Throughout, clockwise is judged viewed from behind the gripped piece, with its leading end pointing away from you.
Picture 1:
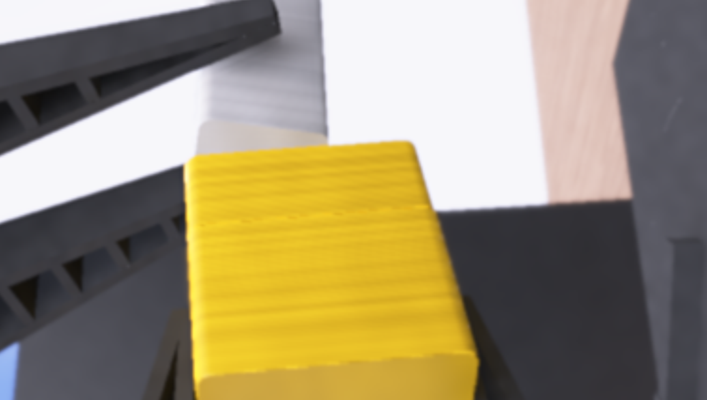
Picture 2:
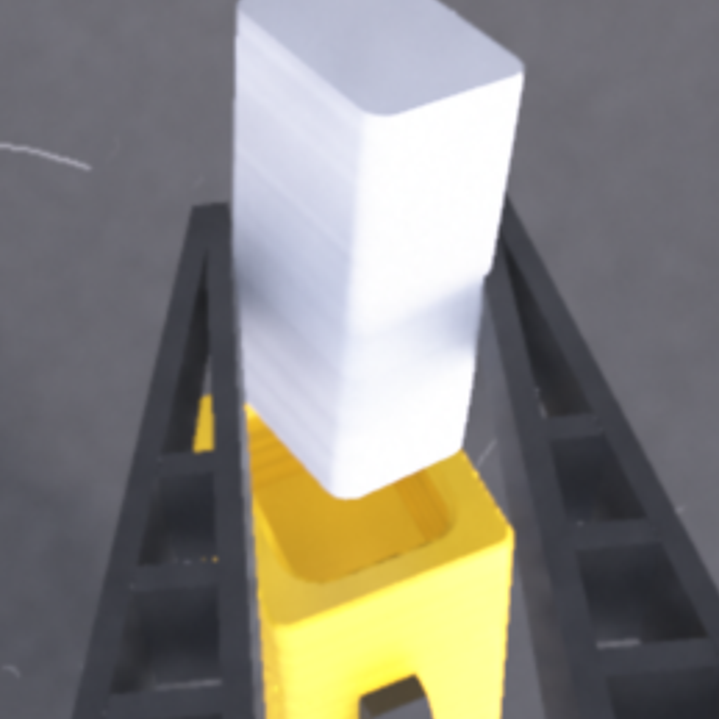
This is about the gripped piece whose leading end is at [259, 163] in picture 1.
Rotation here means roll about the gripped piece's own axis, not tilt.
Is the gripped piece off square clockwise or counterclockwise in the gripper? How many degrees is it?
Counterclockwise, 30°

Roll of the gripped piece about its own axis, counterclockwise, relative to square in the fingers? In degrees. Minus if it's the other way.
30
